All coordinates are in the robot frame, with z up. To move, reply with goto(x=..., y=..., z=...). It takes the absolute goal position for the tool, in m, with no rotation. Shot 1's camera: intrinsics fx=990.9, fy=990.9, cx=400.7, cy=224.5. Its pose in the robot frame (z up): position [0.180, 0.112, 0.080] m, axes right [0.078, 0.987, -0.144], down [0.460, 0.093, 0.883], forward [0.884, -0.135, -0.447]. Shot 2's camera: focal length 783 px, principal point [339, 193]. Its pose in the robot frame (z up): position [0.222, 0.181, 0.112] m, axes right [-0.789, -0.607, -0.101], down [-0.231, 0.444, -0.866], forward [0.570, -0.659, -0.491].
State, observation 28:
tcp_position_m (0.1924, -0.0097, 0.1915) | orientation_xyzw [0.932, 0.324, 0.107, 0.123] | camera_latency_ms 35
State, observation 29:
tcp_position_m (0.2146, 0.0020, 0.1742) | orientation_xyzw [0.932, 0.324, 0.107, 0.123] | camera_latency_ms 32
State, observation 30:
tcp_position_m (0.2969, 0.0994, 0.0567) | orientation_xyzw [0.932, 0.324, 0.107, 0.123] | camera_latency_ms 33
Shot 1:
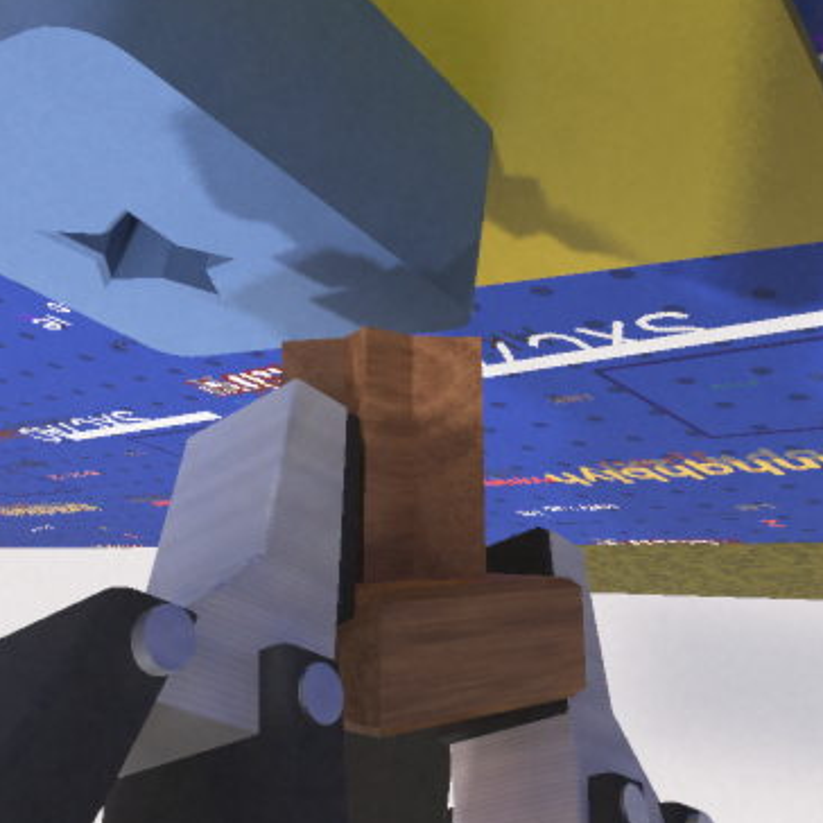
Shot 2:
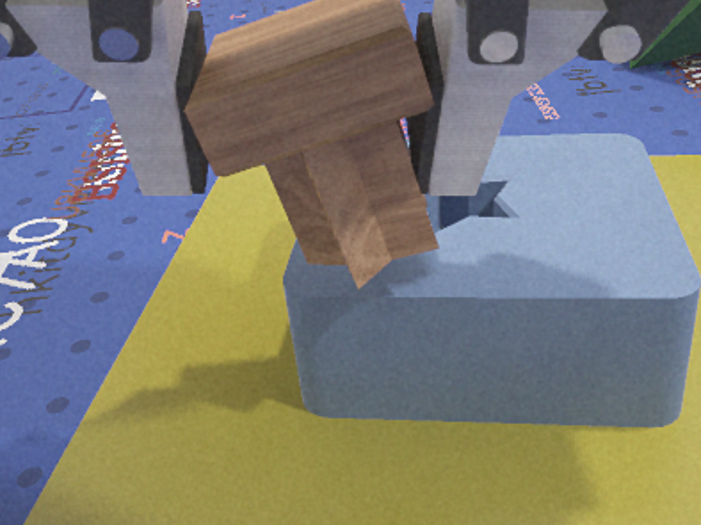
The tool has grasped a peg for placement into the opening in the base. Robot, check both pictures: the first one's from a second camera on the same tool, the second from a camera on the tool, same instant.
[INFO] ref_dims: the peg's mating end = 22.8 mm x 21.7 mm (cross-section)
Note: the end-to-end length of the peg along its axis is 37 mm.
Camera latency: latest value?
33 ms
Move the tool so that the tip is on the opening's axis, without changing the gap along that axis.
goto(x=0.3011, y=0.0667, z=0.0567)
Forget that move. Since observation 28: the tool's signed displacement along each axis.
(0.1045, 0.1091, -0.1348)
